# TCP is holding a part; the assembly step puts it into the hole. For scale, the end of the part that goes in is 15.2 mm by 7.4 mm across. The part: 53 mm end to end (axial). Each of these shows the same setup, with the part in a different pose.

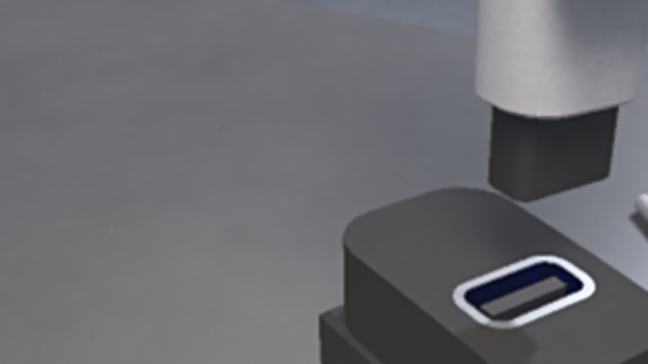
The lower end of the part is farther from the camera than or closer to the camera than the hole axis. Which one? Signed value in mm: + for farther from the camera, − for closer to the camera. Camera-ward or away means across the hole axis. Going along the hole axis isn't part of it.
5.7

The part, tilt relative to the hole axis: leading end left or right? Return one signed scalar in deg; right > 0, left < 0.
1.8

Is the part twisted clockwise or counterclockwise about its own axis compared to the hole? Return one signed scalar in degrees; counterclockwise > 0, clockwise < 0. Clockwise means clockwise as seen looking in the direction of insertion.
-2.1
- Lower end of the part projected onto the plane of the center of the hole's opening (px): (537, 266)

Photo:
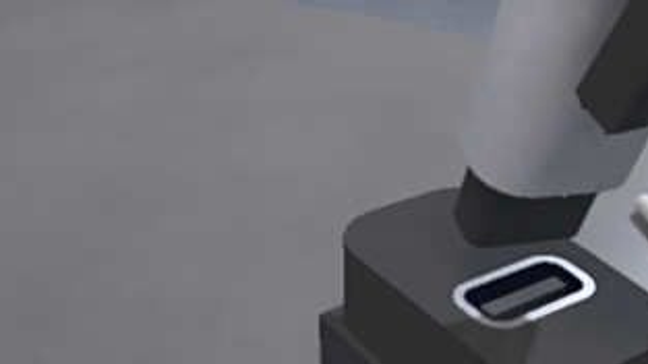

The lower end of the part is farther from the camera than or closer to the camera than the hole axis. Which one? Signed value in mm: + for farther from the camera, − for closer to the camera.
2.2

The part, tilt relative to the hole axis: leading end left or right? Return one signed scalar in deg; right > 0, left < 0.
-11.3

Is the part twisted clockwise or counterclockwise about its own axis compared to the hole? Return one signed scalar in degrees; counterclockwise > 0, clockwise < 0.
-15.6
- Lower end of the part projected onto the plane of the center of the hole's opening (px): (509, 278)

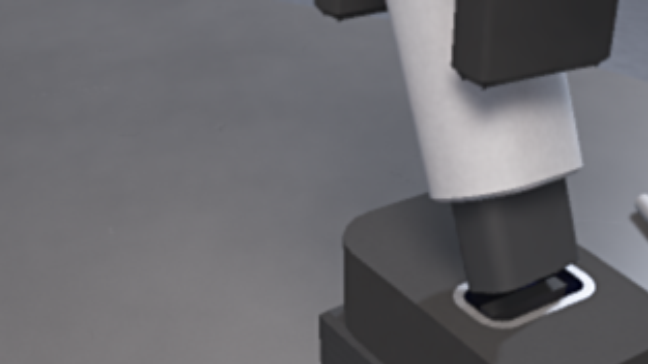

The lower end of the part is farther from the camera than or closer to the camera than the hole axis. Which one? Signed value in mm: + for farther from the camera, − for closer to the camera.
0.1

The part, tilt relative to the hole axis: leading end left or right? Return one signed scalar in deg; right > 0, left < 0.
17.5

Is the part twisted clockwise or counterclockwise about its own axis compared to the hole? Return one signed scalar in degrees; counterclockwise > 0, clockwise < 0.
8.8
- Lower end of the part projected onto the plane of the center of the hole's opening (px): (523, 289)
